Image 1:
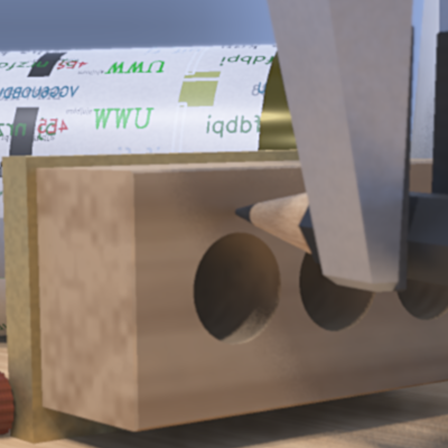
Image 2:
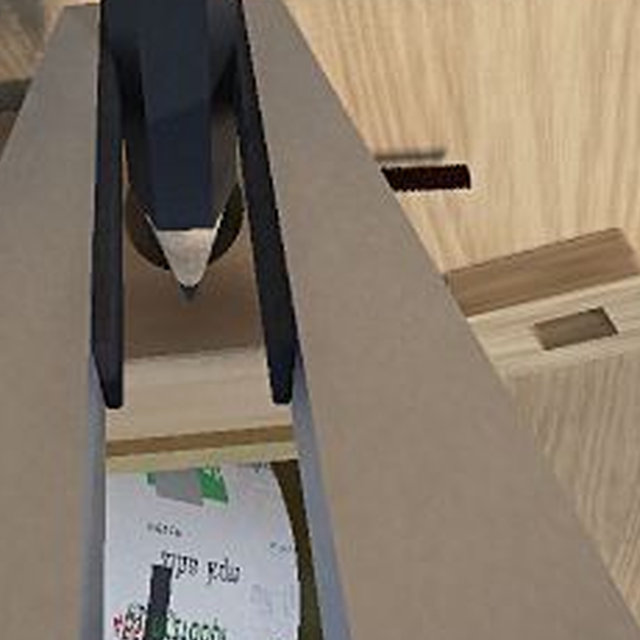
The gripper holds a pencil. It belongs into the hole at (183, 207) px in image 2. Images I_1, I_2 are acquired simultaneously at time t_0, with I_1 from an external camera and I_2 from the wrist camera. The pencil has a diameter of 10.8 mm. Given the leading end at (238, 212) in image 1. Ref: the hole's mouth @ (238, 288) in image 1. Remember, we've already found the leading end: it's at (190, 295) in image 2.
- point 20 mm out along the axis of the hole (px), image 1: (335, 300)
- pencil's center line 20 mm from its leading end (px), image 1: (318, 222)
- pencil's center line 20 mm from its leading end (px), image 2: (184, 203)
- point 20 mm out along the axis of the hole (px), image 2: (152, 118)
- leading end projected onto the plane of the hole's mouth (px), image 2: (190, 296)
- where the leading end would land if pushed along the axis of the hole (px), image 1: (237, 211)
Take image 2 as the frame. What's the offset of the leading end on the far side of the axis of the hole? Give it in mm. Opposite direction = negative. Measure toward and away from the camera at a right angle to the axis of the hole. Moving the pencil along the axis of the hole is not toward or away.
-10.2
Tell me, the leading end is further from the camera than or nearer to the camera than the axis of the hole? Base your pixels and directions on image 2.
nearer
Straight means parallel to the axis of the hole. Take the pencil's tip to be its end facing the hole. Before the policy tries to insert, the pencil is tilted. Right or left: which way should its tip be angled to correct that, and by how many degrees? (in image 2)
Right, 8.1 degrees
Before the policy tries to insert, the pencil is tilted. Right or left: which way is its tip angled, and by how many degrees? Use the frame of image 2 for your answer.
Left, 8.1 degrees
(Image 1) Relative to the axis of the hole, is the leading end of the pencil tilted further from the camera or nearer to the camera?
further
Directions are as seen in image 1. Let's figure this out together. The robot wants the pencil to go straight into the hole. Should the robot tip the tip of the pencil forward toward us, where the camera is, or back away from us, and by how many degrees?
Forward toward us, 7.7 degrees.
